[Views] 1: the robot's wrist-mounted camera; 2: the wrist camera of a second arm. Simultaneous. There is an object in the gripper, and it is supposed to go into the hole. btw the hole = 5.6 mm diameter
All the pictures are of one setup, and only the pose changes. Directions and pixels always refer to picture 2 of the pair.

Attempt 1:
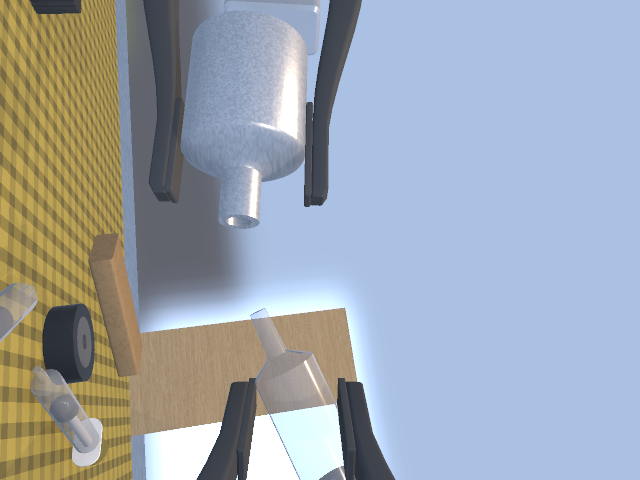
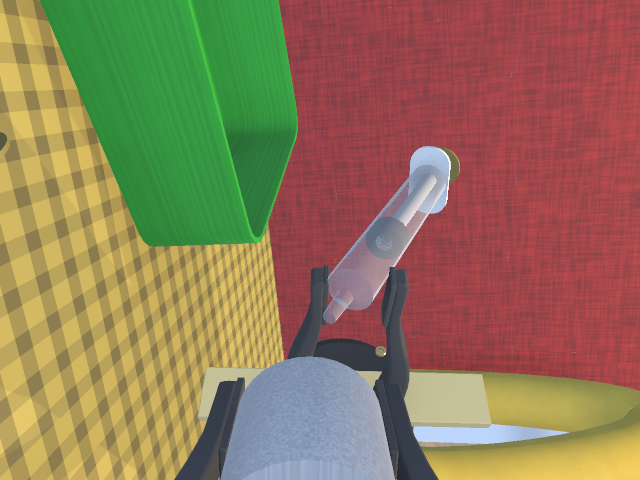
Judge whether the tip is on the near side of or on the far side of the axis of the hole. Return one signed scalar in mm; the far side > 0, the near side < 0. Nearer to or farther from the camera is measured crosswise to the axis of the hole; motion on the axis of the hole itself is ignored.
-5.4
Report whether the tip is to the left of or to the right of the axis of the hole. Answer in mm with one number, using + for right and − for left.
4.8
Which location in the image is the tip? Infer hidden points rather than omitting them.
[329, 318]
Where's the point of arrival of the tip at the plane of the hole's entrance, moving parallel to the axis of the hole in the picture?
[331, 353]

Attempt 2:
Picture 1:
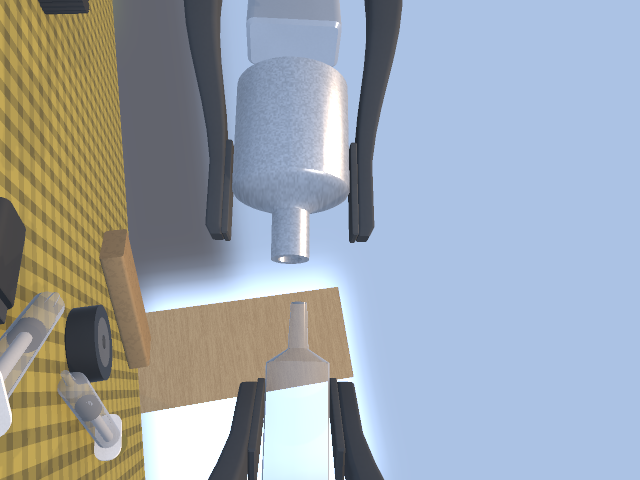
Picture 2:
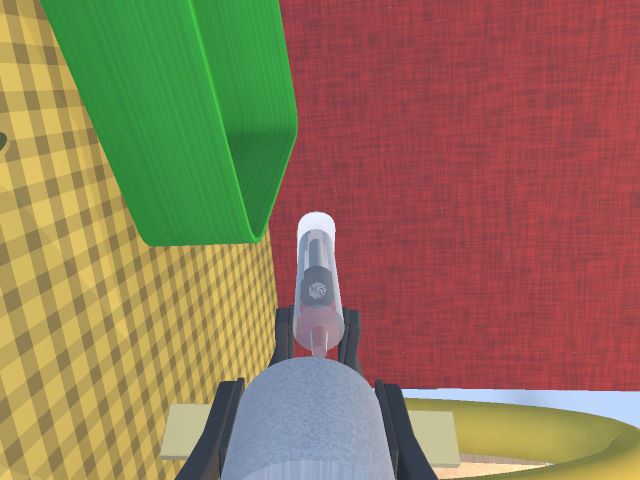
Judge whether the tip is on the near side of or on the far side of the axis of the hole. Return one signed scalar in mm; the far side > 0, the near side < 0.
-0.2
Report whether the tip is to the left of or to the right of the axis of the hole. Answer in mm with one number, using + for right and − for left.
2.2
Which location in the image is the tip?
[319, 352]
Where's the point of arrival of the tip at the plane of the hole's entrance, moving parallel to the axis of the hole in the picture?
[319, 374]

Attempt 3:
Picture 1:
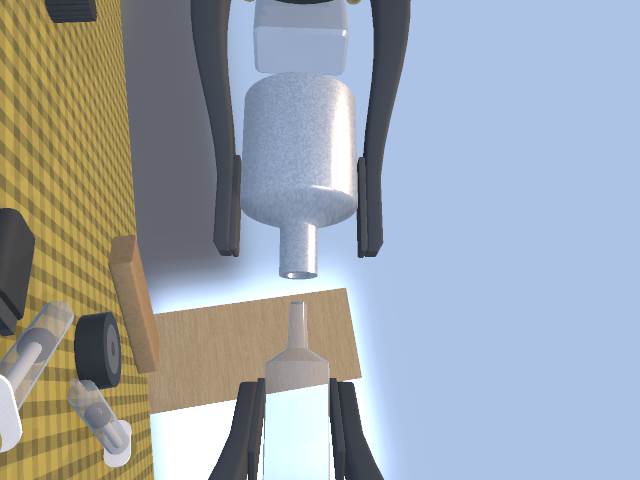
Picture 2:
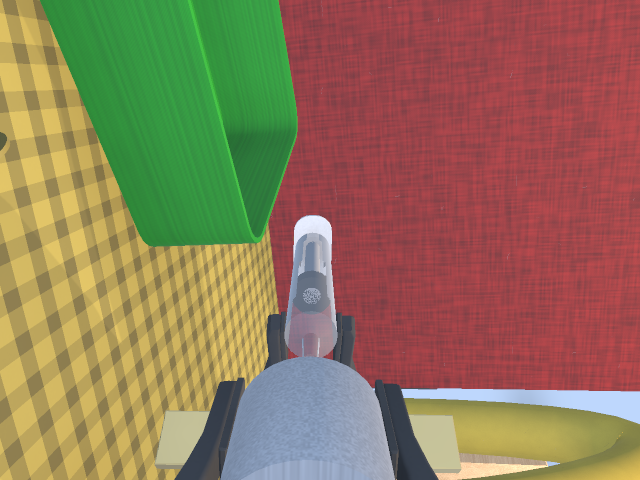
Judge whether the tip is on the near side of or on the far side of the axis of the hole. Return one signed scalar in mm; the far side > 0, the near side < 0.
0.0
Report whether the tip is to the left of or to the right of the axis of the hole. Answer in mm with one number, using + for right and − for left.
0.0
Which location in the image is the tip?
[310, 361]
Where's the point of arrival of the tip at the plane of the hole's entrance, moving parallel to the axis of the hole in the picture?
[310, 375]

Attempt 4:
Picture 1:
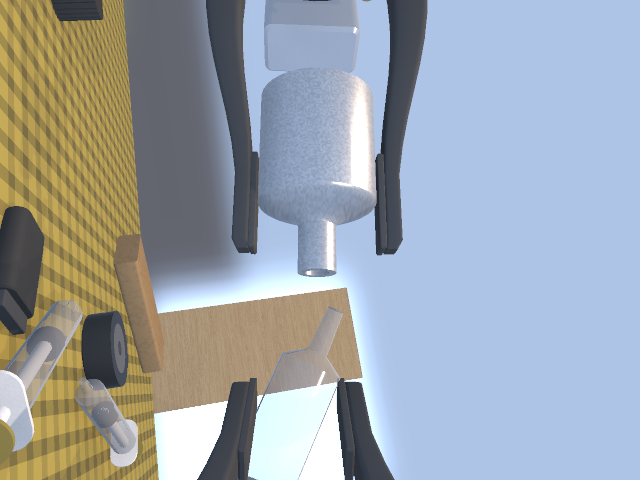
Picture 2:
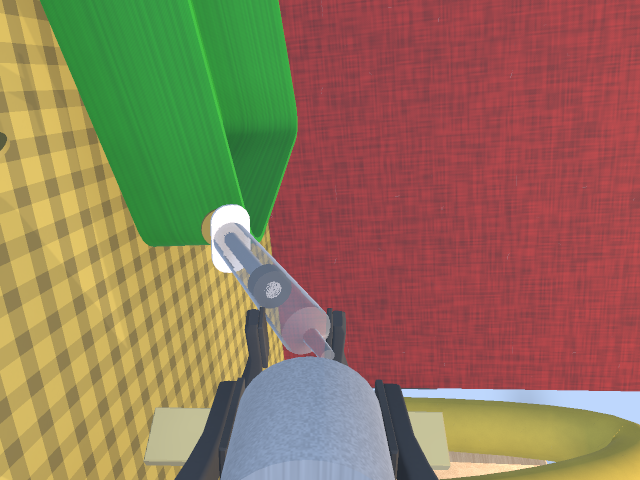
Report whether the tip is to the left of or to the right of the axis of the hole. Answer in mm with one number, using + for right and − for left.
4.1
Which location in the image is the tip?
[327, 356]
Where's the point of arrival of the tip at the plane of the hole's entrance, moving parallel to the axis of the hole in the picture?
[328, 375]

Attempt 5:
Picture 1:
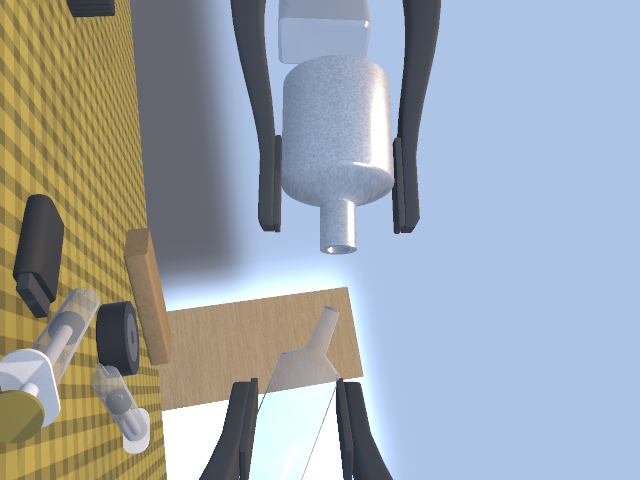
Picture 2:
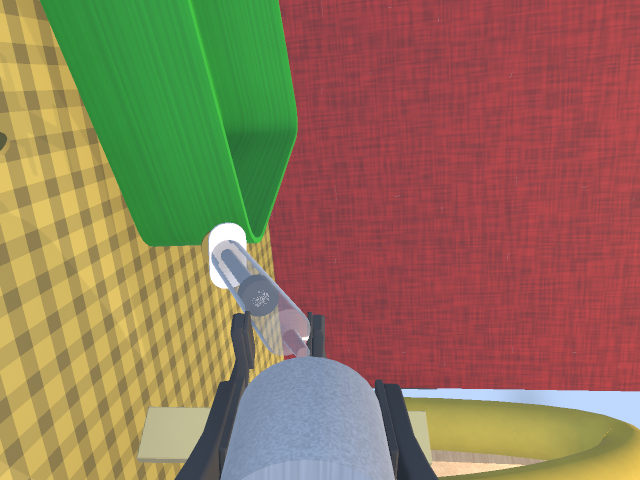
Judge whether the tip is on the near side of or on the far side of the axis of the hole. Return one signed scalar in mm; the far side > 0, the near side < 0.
2.8
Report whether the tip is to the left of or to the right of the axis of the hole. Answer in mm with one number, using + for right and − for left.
-1.7
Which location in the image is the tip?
[303, 354]
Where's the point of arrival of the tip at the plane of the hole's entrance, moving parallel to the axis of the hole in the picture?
[302, 386]
